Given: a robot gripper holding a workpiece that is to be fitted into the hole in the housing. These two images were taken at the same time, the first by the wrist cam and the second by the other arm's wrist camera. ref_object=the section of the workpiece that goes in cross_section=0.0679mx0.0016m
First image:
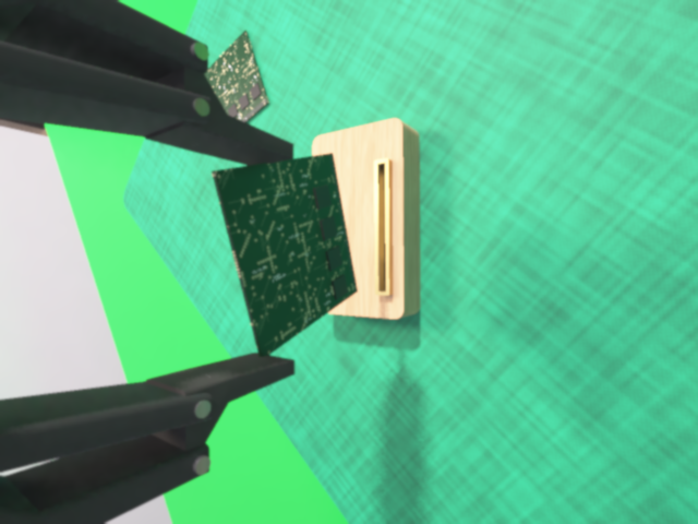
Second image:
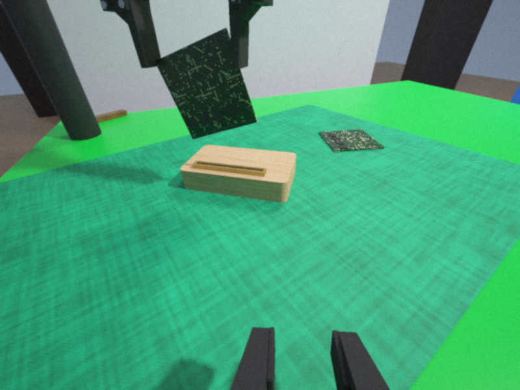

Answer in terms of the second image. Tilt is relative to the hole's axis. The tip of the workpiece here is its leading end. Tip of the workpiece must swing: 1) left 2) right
1
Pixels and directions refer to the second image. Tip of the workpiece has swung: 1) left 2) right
2
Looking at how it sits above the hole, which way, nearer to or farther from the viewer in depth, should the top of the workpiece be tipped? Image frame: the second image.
Toward the viewer
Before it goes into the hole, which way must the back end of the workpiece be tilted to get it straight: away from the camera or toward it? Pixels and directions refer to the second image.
The back end must be tilted 7° toward the camera.
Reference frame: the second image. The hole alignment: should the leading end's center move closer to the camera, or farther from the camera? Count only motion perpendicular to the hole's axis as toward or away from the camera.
Closer
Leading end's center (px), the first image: (344, 225)
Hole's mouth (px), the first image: (381, 227)
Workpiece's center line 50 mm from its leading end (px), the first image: (274, 255)
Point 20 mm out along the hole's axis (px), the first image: (362, 224)
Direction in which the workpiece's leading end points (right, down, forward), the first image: [0.53, -0.30, 0.80]
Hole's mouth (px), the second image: (228, 166)
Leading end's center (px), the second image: (223, 131)
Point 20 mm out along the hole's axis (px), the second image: (226, 147)
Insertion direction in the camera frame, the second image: [0.03, 0.80, 0.59]
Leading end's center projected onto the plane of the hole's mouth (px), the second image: (227, 165)
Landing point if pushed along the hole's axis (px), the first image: (380, 230)
